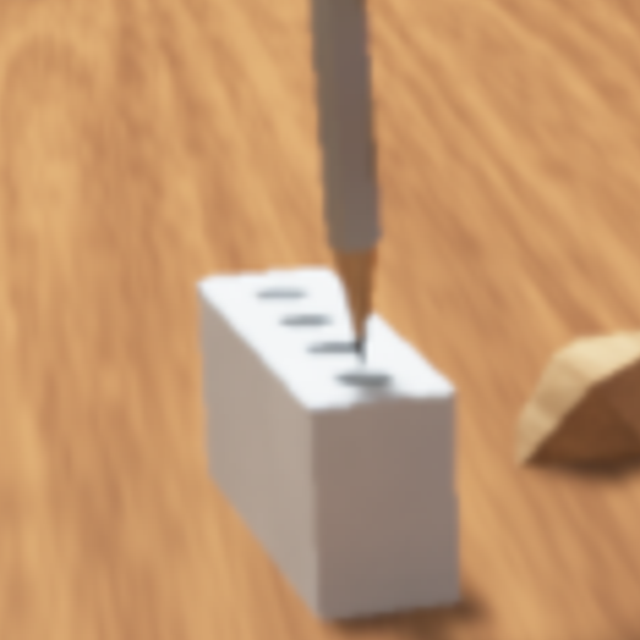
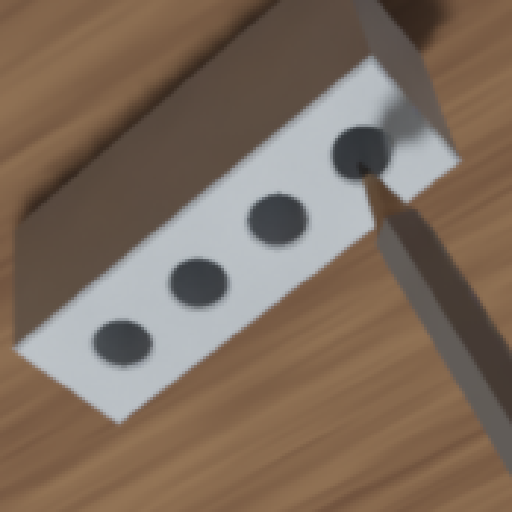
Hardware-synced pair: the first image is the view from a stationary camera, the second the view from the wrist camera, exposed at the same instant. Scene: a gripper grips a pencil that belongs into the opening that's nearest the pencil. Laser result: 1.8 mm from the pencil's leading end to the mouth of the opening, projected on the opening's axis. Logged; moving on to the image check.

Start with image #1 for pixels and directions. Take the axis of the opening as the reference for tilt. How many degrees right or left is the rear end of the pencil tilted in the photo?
2° left.
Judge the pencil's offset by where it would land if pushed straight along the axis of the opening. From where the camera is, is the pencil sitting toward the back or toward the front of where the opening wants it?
back
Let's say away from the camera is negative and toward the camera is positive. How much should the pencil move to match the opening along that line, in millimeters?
+1 mm
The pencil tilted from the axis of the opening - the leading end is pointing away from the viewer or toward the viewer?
away
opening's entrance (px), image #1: (364, 376)
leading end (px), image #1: (362, 365)
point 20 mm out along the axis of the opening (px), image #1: (360, 261)
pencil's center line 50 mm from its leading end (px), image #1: (343, 84)
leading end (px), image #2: (360, 164)
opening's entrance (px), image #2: (362, 155)
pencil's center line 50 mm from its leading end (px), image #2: (464, 334)
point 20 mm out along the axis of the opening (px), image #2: (382, 223)
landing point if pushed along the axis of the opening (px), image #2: (358, 159)
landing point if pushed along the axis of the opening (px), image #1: (362, 375)
